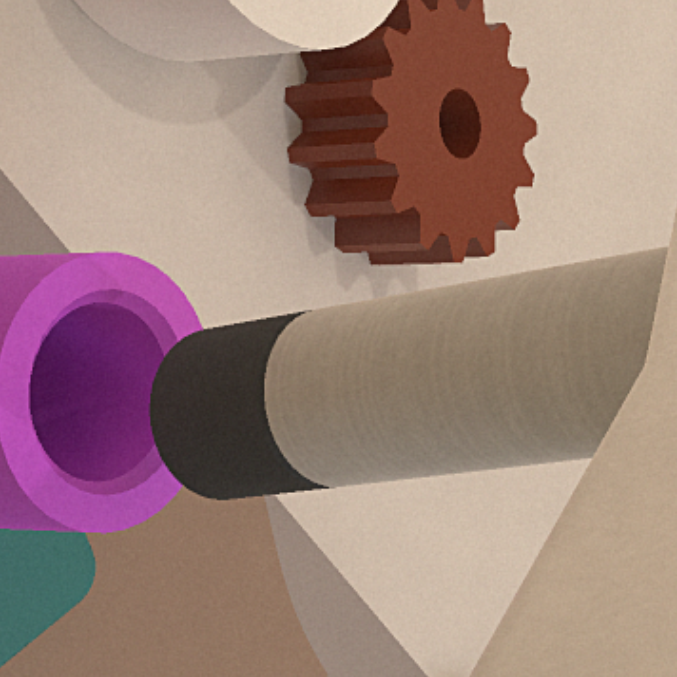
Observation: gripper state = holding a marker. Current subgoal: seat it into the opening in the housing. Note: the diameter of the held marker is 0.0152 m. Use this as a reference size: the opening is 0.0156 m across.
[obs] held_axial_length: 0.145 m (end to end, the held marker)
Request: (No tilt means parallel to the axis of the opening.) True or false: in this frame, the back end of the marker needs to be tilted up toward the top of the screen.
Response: False
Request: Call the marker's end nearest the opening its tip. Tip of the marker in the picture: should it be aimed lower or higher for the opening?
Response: higher
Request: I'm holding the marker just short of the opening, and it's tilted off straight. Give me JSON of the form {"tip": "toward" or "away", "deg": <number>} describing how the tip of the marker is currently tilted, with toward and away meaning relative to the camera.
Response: {"tip": "away", "deg": 6}
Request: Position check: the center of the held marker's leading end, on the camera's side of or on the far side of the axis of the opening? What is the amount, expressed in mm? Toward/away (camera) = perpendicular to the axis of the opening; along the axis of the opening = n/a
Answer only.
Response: far side, 5 mm
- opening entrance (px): [112, 391]
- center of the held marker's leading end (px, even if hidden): [213, 414]
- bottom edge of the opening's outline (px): [108, 482]
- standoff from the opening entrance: 6 mm
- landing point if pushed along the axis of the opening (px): [157, 414]
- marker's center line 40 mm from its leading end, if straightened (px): [607, 418]
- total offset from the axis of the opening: 6 mm
